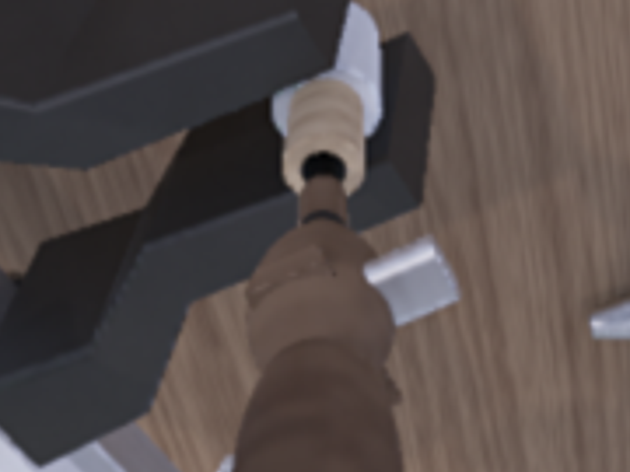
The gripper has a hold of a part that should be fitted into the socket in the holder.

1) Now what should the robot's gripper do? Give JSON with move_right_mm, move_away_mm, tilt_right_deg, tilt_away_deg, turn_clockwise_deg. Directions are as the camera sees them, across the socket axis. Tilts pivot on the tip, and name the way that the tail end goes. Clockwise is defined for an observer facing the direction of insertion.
{"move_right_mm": -0.1, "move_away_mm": 2.0, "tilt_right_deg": -1, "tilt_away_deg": 7, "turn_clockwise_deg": 0}
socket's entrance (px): x=323, y=170
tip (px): x=323, y=195
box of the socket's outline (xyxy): [299, 150, 347, 190]
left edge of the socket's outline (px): x=299, y=169
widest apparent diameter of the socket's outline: 48 px
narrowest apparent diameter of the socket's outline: 40 px
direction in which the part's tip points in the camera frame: [0.04, -0.36, 0.93]
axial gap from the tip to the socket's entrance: 6.6 mm
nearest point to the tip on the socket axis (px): x=321, y=216
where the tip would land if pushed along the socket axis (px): x=325, y=150
